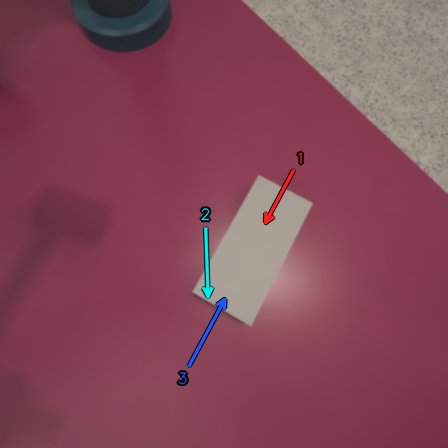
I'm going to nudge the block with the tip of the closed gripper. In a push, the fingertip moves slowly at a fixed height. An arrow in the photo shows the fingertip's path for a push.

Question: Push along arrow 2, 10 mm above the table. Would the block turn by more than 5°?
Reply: Yes
